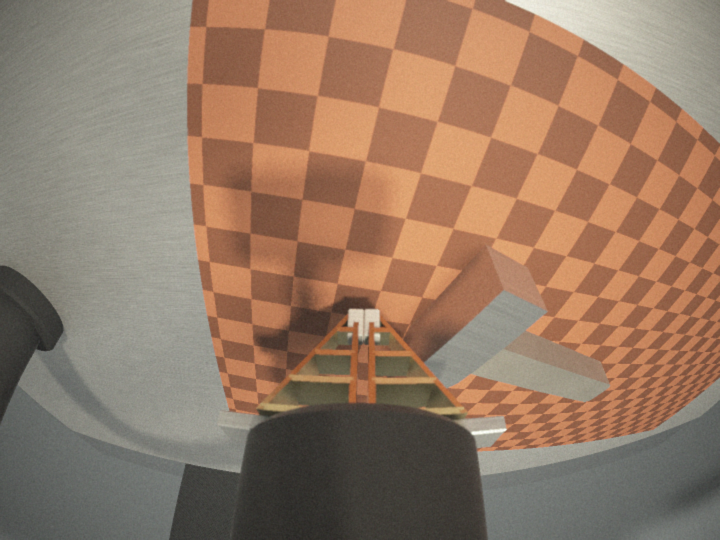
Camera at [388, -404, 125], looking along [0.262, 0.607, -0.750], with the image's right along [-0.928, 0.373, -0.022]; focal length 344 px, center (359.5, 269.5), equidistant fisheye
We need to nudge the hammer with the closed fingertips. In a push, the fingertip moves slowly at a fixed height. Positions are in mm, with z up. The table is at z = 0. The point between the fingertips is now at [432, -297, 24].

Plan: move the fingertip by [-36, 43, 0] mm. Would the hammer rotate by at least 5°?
No.

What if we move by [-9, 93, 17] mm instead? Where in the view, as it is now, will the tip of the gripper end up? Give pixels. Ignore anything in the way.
[433, 422]

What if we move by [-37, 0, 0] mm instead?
[443, 293]

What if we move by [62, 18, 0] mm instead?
[269, 359]

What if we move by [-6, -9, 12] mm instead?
[369, 318]

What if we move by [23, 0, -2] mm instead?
[318, 322]

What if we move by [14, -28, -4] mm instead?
[308, 273]
